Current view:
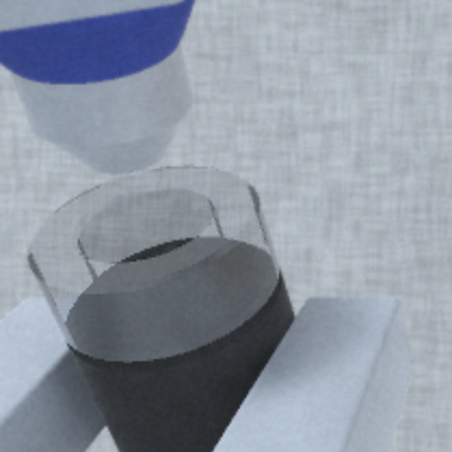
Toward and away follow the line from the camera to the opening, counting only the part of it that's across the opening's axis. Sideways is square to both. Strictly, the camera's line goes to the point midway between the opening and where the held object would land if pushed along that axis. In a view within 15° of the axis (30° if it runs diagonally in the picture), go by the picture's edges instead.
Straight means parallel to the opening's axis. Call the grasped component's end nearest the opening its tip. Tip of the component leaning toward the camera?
No

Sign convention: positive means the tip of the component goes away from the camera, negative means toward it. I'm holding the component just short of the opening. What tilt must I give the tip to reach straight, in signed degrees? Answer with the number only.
-4

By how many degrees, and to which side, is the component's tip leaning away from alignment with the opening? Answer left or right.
3 degrees, left

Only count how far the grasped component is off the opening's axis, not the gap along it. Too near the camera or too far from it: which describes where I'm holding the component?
Too near the camera.

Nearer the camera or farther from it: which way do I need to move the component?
Farther from it.
